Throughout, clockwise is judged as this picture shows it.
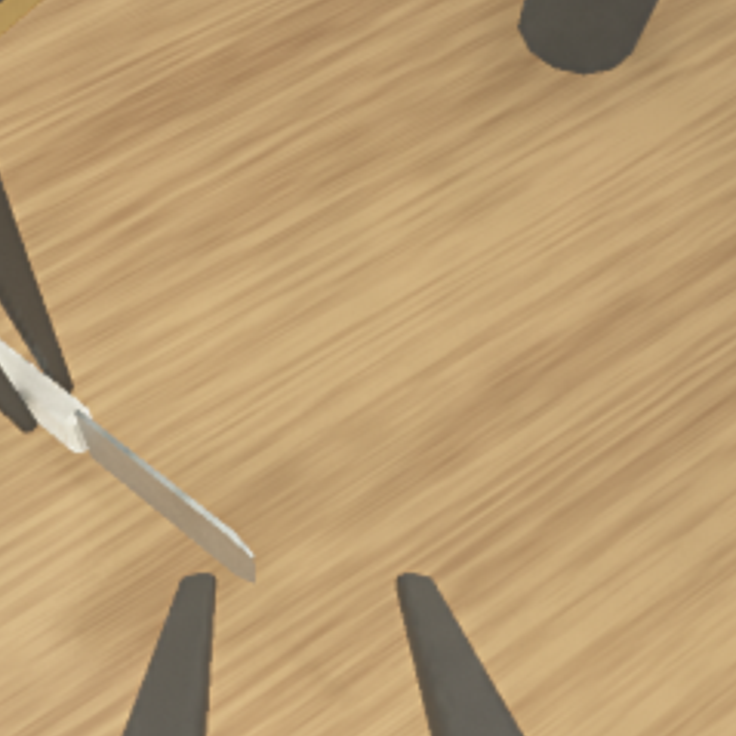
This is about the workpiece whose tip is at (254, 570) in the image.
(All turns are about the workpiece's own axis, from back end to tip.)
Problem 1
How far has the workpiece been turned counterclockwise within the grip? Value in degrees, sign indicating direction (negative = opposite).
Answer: -7
